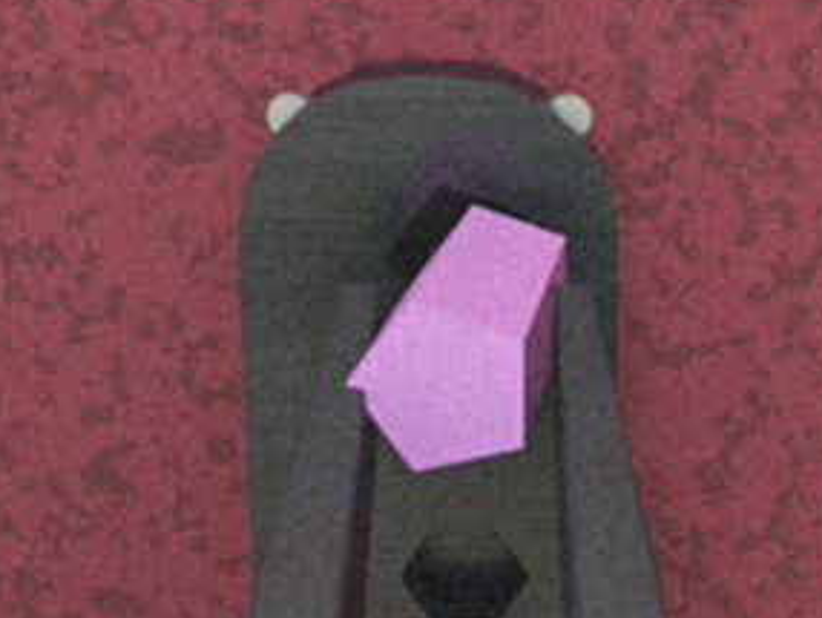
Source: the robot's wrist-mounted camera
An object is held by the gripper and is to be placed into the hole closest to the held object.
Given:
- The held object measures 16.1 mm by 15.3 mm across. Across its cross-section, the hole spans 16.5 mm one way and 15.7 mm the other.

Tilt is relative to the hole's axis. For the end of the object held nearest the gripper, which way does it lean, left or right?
left
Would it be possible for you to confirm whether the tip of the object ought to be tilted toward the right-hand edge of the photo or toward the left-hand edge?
It ought to be tilted toward the left-hand edge.
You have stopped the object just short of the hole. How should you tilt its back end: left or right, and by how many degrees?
Right, 9°
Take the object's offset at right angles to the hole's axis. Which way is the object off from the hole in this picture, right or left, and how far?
Right, 3.9 mm
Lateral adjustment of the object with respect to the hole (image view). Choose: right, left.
Left
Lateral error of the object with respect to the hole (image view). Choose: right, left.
Right
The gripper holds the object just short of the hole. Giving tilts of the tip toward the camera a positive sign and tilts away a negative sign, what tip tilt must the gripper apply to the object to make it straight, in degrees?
-2°
